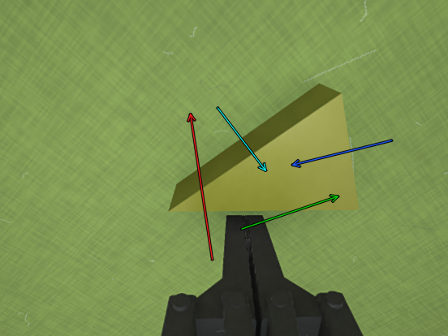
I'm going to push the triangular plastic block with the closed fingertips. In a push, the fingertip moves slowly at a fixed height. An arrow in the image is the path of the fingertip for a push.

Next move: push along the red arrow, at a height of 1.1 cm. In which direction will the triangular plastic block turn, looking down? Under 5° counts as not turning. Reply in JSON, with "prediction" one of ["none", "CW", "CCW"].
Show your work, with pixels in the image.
The push goes from (212, 259) to (190, 114).
In the image, it goes mostly up.
The center of mass is at (280, 163).
The push's line passes left of the center of mass.
Pushing up, left of the center of mass, turns it clockwise.
Answer: {"prediction": "CW"}
